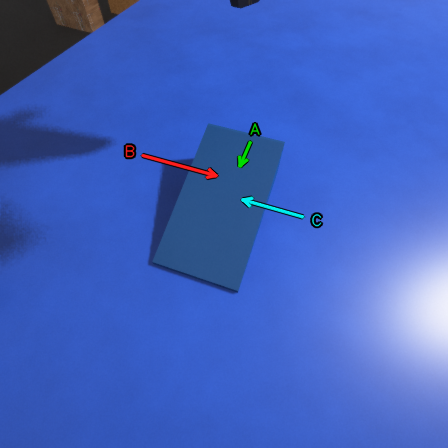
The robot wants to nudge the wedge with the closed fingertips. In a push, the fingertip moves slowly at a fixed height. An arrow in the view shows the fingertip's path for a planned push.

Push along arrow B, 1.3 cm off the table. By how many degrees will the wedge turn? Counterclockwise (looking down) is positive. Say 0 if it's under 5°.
-17

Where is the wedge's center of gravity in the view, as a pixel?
(228, 189)
